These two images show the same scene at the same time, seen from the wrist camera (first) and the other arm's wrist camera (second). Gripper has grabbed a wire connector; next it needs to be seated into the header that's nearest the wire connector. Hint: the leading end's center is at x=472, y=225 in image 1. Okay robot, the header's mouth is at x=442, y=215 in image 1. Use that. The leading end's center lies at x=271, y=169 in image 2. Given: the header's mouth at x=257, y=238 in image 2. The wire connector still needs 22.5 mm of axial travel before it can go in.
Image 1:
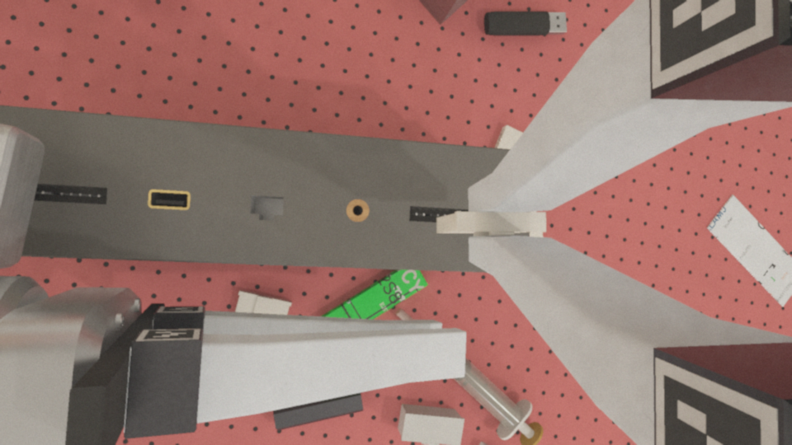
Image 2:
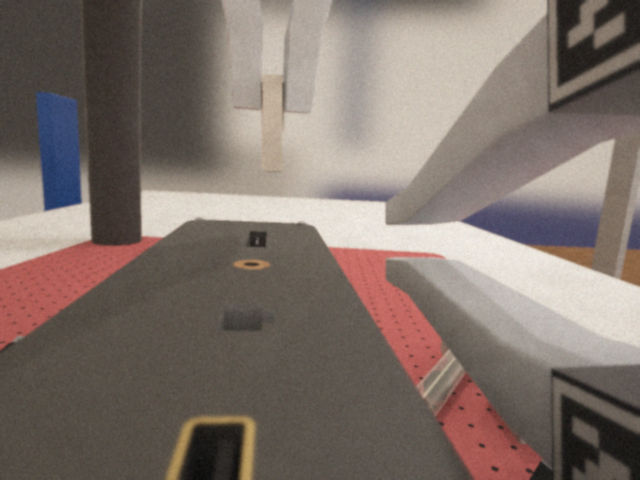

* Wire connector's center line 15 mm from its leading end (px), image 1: x=487, y=223
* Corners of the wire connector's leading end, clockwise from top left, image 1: x=436, y=217, x=507, y=218, x=508, y=233, x=436, y=233
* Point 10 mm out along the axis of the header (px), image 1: x=449, y=214
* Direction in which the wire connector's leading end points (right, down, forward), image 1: [-0.16, 0.05, 0.99]
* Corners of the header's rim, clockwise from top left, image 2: x=250, y=231, x=267, y=231, x=265, y=247, x=245, y=246
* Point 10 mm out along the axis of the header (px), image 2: x=258, y=208
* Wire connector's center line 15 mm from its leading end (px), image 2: x=270, y=123
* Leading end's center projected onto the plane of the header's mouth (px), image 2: x=269, y=236
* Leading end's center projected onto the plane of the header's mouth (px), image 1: x=453, y=225

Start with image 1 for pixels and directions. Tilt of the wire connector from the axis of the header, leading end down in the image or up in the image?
Down

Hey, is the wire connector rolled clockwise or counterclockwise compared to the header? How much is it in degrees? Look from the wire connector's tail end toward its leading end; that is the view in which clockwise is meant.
3° counterclockwise

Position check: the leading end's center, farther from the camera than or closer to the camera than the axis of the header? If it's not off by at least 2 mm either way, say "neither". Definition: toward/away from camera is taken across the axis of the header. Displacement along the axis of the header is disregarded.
Farther

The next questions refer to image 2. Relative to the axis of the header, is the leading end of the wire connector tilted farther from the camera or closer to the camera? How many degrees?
1° farther

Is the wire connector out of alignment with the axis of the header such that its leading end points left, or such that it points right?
Right

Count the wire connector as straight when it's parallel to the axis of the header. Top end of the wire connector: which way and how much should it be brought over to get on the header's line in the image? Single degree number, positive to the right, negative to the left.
3°

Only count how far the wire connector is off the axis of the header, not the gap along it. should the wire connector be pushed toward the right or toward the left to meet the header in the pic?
toward the left

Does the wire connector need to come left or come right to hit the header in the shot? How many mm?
Left, 4.0 mm
